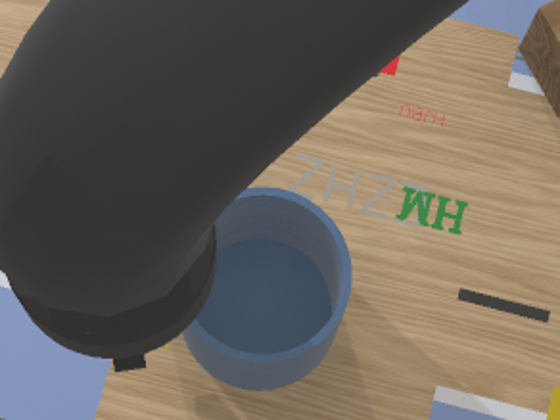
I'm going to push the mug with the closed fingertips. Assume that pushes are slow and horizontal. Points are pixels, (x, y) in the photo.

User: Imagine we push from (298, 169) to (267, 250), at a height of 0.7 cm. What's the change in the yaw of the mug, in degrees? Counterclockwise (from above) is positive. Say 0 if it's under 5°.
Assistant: 0
